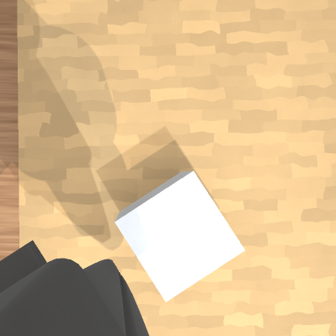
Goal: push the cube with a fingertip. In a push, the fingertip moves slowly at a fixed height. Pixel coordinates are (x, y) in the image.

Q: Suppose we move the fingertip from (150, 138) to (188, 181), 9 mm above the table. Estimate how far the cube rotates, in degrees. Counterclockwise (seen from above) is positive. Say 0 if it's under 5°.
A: -29
